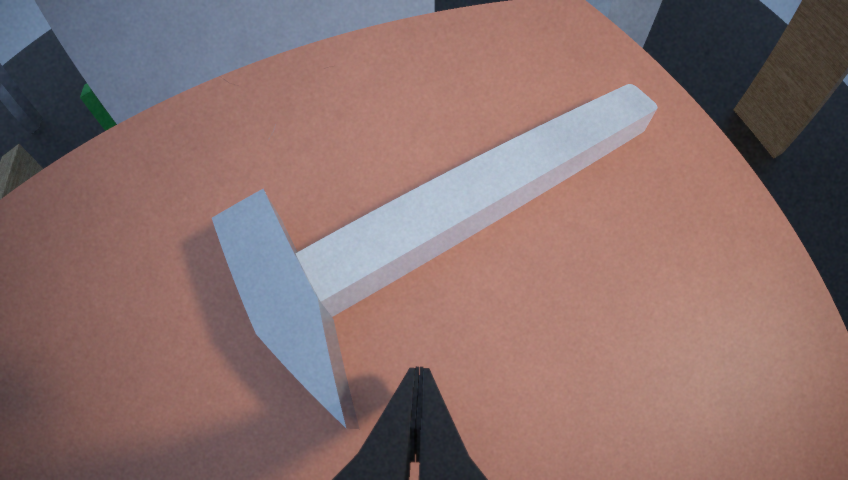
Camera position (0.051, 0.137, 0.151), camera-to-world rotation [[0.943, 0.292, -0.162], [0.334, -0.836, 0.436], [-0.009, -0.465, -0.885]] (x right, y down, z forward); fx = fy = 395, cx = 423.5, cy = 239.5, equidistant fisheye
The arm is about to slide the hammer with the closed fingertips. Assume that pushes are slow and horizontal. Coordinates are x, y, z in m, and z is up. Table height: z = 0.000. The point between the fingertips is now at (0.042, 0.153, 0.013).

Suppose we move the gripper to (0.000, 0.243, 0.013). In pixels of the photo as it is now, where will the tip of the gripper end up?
(398, 154)

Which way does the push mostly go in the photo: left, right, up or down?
up

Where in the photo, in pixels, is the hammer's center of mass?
(310, 276)

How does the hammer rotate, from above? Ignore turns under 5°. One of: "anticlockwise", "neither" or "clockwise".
anticlockwise
